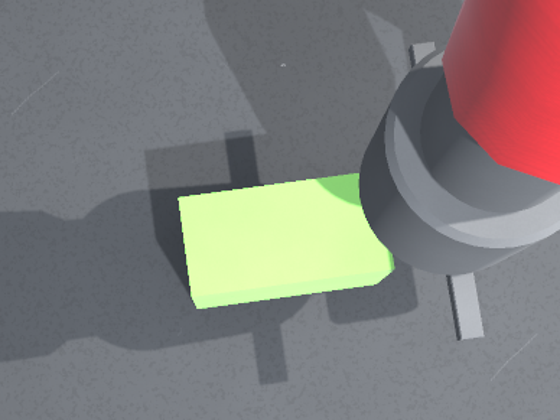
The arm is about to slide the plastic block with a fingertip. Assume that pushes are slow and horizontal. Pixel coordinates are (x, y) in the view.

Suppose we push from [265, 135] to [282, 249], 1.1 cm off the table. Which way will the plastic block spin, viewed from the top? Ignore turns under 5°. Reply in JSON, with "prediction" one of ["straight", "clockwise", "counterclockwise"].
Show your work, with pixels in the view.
In the view, it goes mostly down.
The center of mass is at [283, 243]. Projected to the push's height, it's at [281, 248].
The push's line passes through the center of mass.
Pushing down, through the center of mass, slides it with almost no turn.
Answer: {"prediction": "straight"}
